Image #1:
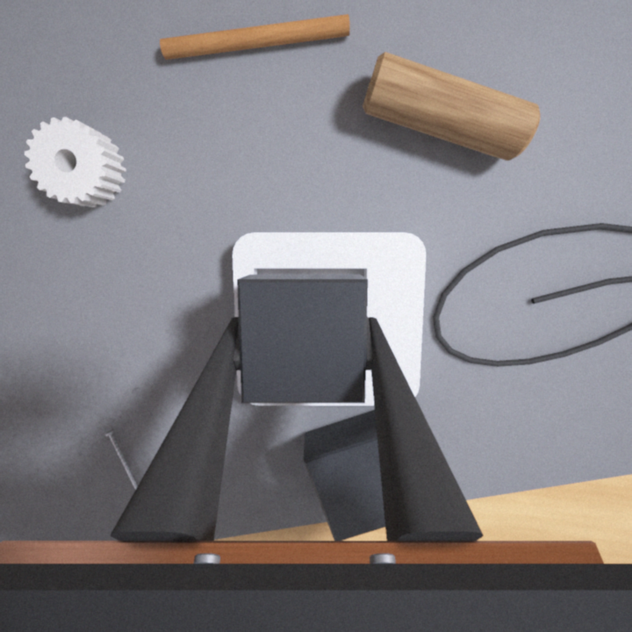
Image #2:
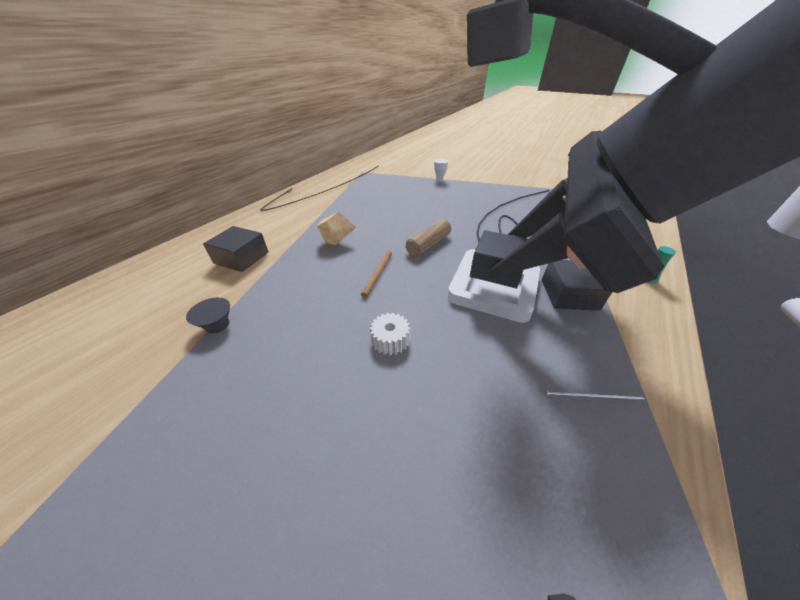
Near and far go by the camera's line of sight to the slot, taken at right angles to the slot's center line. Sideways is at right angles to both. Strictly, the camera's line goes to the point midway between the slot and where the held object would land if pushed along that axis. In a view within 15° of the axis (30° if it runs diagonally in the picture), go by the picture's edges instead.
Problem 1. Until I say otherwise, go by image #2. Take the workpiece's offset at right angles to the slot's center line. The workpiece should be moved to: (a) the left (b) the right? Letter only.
b

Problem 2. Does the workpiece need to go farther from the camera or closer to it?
Farther from the camera, by 1.8 mm.

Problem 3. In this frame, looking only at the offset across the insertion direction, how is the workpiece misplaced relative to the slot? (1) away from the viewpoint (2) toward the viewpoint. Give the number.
2

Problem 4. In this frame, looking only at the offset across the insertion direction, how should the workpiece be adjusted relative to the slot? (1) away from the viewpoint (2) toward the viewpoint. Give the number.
1
